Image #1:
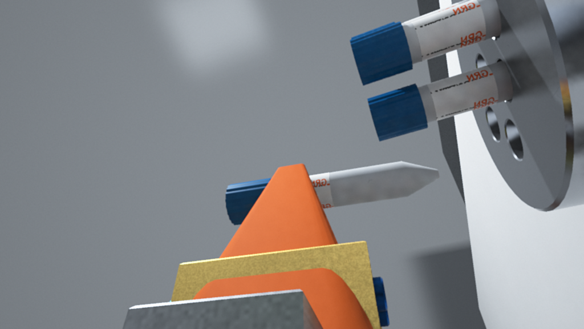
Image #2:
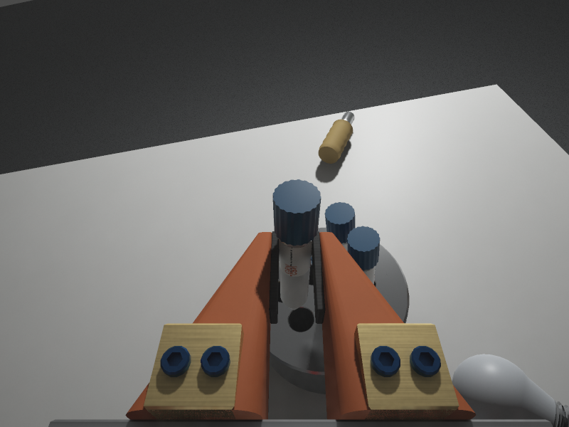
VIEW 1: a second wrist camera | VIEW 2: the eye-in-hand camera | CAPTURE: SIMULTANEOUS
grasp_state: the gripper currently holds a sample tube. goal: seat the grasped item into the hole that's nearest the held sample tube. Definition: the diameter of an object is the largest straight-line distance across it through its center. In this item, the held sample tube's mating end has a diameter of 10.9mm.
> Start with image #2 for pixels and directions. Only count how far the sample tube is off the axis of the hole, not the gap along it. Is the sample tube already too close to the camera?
Yes
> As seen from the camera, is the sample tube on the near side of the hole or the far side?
near
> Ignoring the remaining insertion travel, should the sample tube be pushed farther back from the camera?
Yes.
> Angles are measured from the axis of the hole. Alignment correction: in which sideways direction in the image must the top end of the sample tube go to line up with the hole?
Left
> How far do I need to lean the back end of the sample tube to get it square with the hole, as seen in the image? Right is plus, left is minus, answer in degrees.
-9°
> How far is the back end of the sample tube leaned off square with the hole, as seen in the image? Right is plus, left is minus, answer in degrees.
9°
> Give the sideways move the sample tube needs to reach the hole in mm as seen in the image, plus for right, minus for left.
+1.6 mm
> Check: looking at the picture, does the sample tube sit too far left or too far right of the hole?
Too far left
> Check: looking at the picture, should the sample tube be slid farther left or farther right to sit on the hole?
Farther right
